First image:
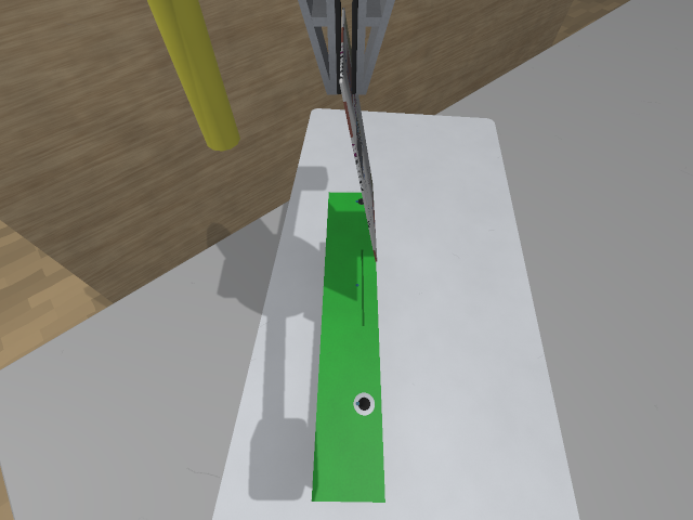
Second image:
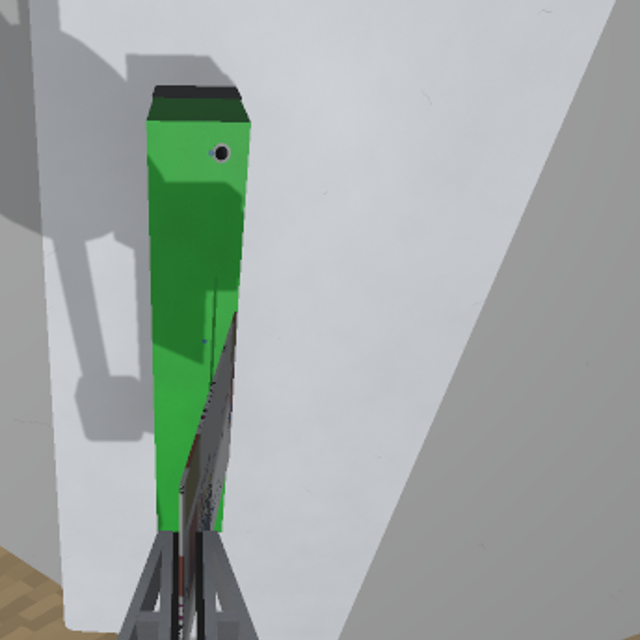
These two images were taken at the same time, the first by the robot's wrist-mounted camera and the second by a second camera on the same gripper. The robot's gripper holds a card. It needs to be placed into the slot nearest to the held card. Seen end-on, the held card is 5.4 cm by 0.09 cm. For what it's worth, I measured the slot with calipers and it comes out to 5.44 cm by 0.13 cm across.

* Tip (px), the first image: (374, 219)
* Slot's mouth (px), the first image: (362, 285)
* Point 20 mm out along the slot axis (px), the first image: (364, 269)
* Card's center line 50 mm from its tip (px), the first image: (359, 136)
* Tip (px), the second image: (231, 390)
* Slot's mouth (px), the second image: (213, 341)
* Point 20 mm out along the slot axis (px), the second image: (214, 366)
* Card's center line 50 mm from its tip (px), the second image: (208, 483)
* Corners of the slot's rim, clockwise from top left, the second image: (214, 279), (217, 279), (212, 395), (209, 395)
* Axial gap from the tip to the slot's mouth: 52.7 mm
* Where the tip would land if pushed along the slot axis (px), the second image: (224, 317)
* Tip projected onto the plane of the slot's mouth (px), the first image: (368, 271)
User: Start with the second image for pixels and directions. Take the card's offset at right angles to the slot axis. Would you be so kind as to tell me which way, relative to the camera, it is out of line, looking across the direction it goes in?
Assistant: Toward the camera
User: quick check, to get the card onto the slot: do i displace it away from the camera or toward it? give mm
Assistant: away from the camera, 9.9 mm
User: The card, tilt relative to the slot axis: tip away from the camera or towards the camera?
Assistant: Away
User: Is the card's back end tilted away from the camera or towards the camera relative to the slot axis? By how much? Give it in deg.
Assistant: Towards, 5°
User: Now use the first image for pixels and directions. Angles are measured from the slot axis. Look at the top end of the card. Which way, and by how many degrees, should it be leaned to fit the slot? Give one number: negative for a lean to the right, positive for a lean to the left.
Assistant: -11°
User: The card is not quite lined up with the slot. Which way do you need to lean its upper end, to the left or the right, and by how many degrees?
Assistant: To the right, 11°
